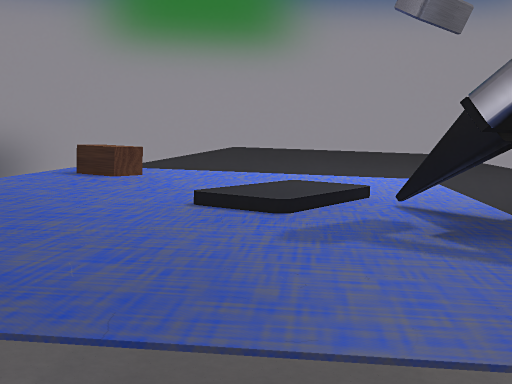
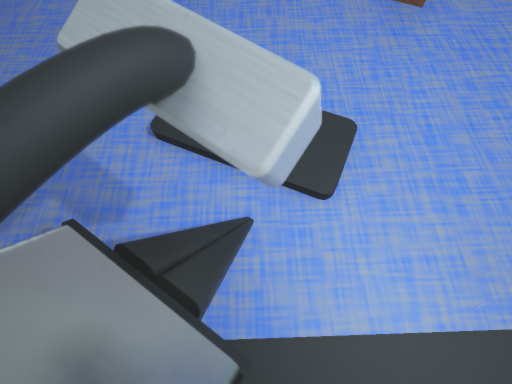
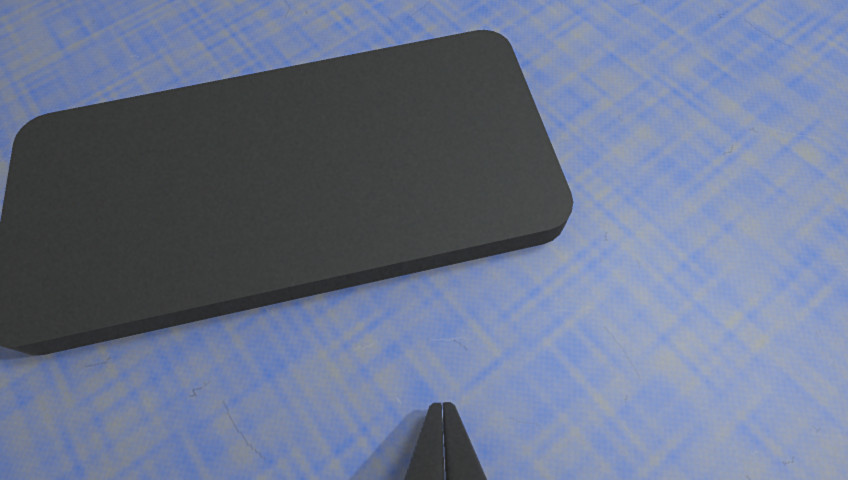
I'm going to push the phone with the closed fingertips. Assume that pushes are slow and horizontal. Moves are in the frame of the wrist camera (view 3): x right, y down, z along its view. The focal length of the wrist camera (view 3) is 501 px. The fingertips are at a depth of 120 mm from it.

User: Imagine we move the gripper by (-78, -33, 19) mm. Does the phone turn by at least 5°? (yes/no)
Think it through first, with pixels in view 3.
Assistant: The push goes from (442, 409) to (158, 266).
In view 3, it goes mostly left.
The center of mass is at (282, 175).
The push's line passes below the center of mass.
Pushing left, below the center of mass, turns it clockwise.
Answer: yes
